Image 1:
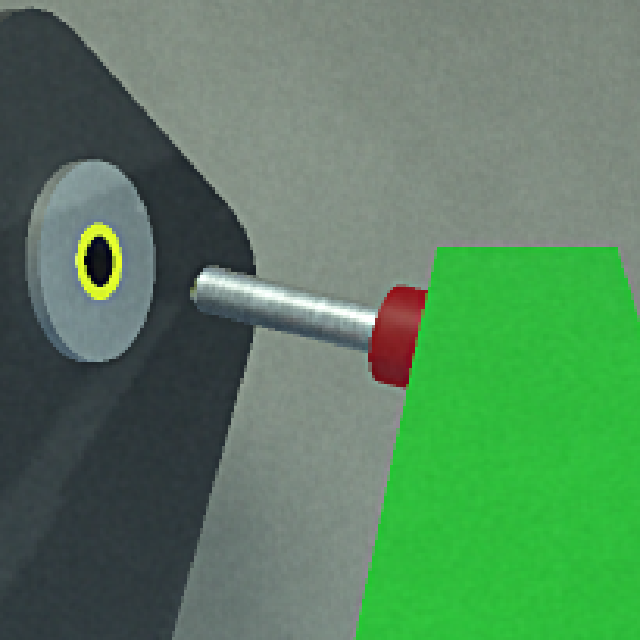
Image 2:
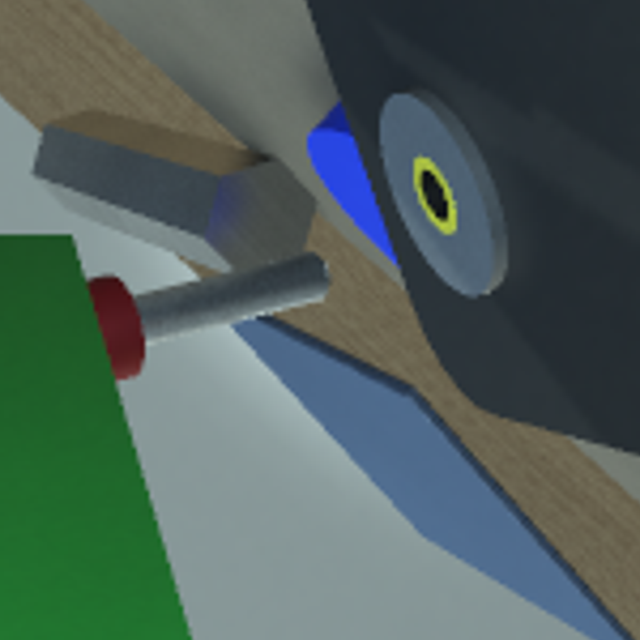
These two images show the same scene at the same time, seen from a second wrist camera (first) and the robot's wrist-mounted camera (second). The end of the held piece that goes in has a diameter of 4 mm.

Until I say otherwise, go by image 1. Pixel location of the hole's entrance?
(99, 261)

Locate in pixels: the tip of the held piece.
(200, 287)

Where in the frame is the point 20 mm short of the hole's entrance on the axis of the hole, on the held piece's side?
(295, 258)

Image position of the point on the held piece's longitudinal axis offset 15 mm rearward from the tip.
(358, 325)

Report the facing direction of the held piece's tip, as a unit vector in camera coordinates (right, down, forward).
[-0.91, -0.22, 0.34]

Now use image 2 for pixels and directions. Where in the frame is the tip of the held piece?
(321, 273)

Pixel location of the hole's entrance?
(434, 195)

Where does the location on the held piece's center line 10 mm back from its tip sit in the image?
(211, 302)

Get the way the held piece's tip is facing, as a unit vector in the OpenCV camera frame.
[0.92, -0.23, 0.31]

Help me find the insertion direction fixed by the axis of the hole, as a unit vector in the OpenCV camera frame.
[0.92, -0.38, 0.13]

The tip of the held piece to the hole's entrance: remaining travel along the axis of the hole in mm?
12.6 mm

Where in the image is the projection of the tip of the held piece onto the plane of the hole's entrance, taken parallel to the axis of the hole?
(460, 215)

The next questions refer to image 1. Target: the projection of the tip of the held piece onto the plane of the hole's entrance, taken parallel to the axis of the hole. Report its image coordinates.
(77, 288)

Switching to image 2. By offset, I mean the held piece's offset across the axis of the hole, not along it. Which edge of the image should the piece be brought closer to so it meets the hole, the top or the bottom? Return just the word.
top

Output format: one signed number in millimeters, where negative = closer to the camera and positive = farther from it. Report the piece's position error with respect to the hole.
-3.4

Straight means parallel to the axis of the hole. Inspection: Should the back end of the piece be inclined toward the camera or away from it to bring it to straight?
The back end should be inclined 11° away from the camera.

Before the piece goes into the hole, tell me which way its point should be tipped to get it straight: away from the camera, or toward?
Toward

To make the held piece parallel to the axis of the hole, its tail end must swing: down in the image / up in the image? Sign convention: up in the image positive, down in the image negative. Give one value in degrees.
-7
